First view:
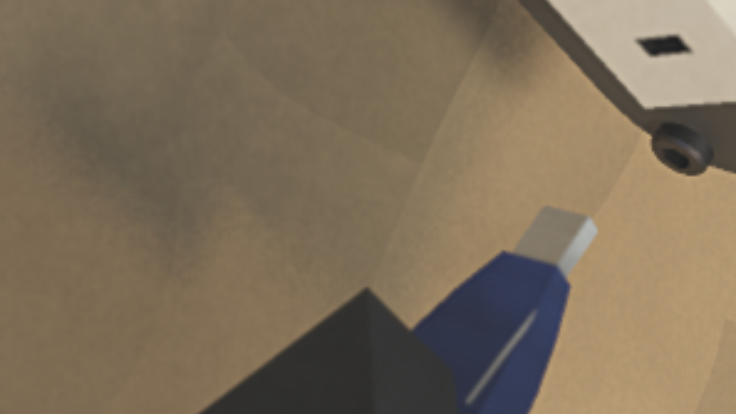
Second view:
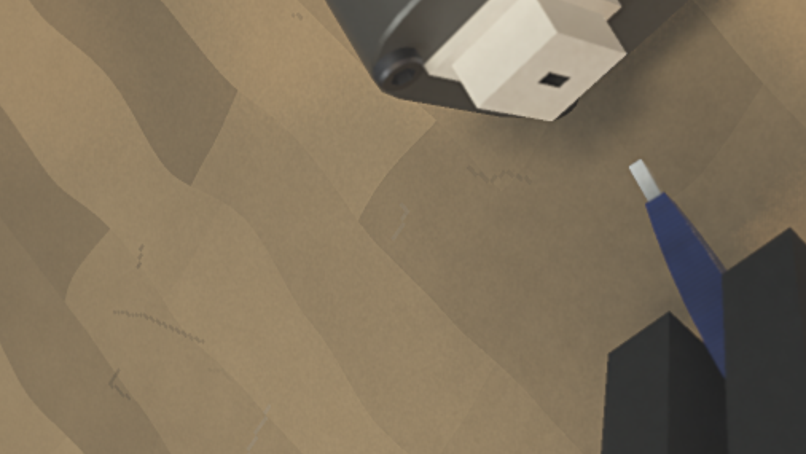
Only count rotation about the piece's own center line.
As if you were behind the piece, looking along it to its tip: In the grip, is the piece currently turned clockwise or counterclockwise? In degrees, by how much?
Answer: 16 degrees clockwise
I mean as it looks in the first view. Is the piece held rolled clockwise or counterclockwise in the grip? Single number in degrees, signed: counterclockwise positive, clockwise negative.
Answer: -16
